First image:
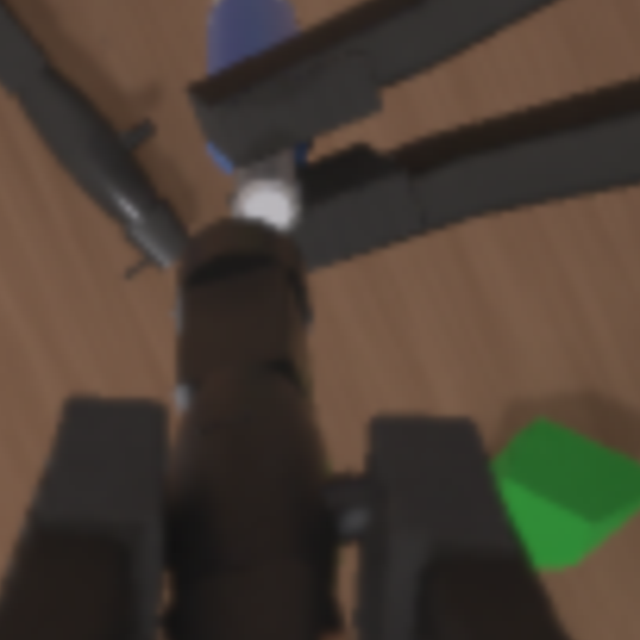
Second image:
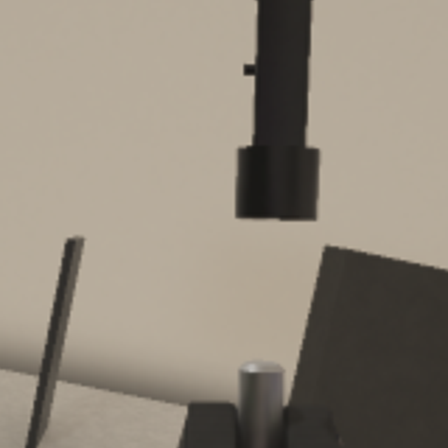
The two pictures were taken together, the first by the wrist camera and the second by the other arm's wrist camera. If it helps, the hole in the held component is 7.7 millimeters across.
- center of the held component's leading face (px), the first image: (241, 276)
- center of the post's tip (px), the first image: (267, 212)
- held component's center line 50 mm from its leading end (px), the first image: (249, 498)
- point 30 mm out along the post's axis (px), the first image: (274, 306)
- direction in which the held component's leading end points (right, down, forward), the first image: [0.09, -0.29, 0.95]
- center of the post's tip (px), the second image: (261, 362)
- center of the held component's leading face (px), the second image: (275, 219)
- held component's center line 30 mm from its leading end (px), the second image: (283, 27)
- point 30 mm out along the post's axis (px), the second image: (268, 172)
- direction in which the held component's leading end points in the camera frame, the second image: [-0.03, 1.00, 0.09]
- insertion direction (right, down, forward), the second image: [-0.03, 1.00, 0.09]
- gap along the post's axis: 22.7 mm
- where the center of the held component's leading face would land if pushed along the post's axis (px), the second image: (270, 360)
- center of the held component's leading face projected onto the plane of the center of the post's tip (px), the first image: (239, 208)
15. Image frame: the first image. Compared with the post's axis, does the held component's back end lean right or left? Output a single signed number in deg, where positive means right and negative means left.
0.0
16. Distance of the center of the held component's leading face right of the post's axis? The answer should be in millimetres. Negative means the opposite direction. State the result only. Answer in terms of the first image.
-3.1
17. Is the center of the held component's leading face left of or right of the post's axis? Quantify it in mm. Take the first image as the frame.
left, 3.1 mm
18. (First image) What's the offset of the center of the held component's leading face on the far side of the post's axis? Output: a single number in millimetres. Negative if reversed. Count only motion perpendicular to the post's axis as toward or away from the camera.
-0.7
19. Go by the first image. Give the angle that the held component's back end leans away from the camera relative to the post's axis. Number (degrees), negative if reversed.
0.0
